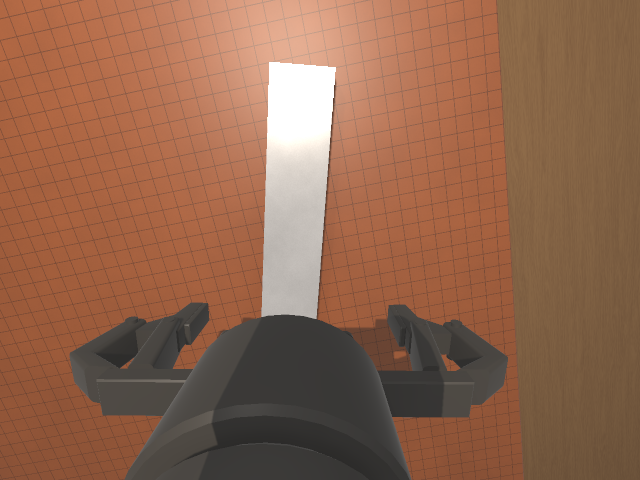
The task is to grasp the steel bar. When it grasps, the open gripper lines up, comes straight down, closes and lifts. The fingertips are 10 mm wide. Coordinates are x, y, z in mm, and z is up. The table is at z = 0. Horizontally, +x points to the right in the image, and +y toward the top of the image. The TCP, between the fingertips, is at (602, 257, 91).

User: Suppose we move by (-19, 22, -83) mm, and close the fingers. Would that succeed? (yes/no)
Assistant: yes

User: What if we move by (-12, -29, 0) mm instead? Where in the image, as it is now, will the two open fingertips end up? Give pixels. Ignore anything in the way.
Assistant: (190, 363) and (362, 364)

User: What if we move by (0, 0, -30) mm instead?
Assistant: (227, 288) and (375, 290)
